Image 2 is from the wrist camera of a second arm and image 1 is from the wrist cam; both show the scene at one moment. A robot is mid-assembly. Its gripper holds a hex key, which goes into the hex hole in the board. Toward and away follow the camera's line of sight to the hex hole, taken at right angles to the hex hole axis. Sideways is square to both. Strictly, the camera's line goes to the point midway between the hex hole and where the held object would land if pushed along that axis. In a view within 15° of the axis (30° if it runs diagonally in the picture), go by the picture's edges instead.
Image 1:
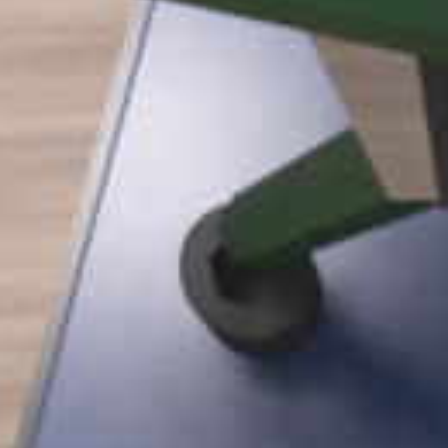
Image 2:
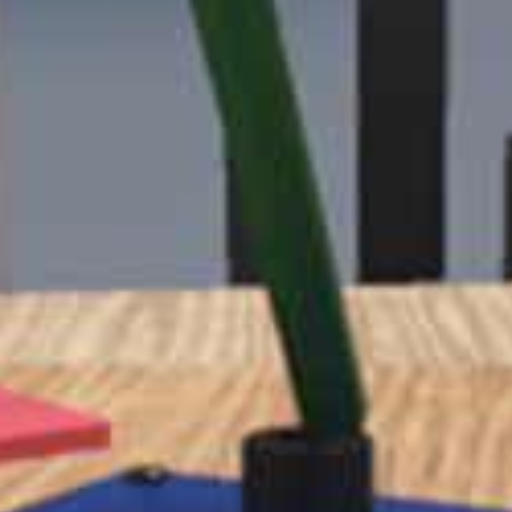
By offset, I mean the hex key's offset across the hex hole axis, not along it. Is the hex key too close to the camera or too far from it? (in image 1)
Too far
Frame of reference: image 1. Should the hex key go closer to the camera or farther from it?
Closer
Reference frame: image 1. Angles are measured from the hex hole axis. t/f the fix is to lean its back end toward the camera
false
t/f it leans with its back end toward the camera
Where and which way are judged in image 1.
true
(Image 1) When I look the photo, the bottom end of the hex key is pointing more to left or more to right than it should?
left
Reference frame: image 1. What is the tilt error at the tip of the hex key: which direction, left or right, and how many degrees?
Left, 17°
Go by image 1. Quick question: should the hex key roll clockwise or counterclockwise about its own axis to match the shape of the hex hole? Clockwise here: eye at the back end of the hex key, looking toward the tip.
Clockwise
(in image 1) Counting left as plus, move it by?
2 mm
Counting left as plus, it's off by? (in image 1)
-2 mm
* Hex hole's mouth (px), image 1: (246, 270)
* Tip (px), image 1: (250, 233)
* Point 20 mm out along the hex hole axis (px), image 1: (201, 192)
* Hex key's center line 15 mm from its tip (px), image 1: (304, 207)
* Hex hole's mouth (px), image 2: (307, 436)
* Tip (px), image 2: (336, 424)
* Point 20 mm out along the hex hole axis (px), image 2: (304, 196)
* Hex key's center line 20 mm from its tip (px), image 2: (285, 216)
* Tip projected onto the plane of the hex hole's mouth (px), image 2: (337, 438)
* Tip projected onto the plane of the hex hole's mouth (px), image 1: (252, 237)
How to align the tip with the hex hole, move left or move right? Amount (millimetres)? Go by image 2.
3 mm left
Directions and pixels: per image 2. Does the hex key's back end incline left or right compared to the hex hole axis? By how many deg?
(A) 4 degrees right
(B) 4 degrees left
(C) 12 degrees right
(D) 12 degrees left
D
